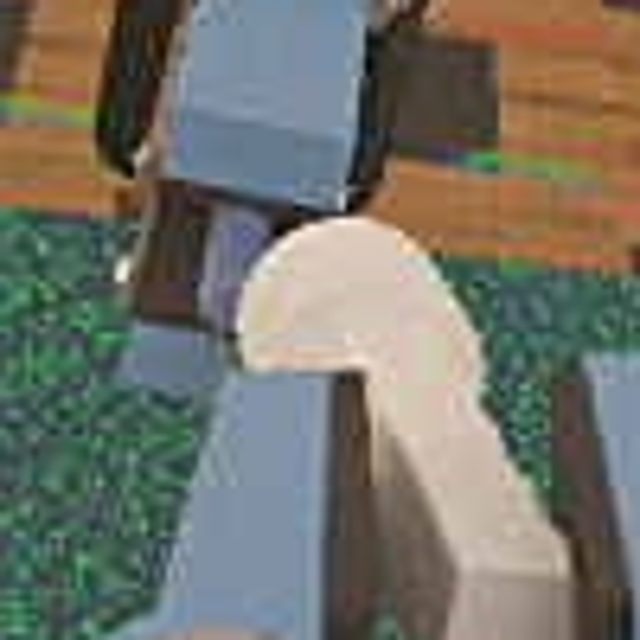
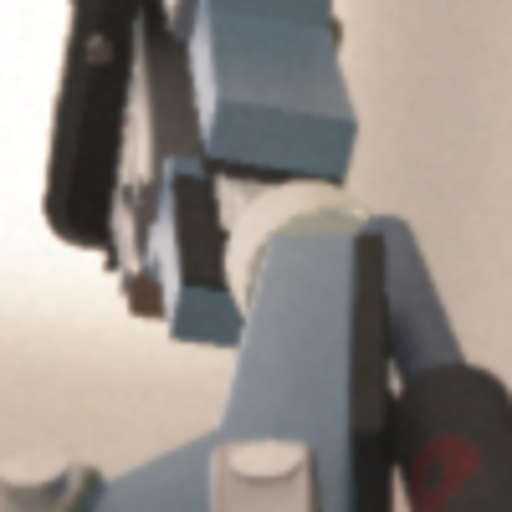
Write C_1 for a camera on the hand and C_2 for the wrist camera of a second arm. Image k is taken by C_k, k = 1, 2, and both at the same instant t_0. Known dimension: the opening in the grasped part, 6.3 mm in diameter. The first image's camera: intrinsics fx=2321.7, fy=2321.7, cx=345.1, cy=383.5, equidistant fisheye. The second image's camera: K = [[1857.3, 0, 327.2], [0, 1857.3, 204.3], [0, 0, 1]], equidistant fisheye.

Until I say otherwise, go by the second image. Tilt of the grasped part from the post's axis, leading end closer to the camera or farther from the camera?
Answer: closer
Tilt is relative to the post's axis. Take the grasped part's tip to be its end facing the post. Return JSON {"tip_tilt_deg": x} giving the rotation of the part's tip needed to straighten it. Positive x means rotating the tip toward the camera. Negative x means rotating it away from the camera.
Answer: {"tip_tilt_deg": -9}
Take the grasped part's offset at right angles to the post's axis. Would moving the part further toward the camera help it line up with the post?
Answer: Yes
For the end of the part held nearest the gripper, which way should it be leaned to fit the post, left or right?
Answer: right
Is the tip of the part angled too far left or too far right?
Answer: Too far right
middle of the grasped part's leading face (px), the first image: (340,316)
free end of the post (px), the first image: (229,309)
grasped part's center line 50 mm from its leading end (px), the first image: (476,579)
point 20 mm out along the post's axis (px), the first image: (215,400)
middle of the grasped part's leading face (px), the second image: (328,291)
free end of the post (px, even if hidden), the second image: (383,238)
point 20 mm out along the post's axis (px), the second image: (356,166)
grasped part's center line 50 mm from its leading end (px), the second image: (263,200)
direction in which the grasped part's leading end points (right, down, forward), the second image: [0.17, 0.19, -0.97]
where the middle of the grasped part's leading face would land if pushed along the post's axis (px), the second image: (338,328)
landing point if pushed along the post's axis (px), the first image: (341,279)
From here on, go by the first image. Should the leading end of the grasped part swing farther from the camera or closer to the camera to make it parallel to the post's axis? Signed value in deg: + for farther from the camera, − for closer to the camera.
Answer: -2
